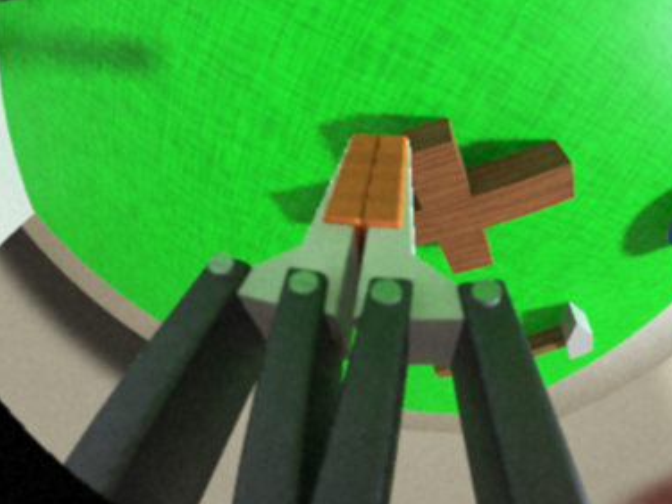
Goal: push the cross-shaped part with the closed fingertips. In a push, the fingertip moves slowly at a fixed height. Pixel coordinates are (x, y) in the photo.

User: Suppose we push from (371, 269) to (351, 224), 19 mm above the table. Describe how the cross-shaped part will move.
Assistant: It slides, and turns clockwise by about 20° (seen from above).

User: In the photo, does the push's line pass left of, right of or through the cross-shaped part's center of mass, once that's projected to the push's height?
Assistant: Left of it

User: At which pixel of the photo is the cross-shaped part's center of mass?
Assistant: (451, 205)

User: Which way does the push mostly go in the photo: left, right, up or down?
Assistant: up
